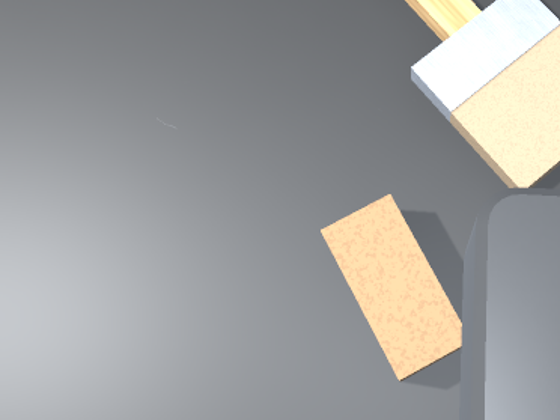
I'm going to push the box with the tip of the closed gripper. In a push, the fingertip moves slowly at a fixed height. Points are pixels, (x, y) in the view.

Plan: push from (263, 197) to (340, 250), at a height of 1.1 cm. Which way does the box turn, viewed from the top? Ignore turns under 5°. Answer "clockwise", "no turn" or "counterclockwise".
no turn
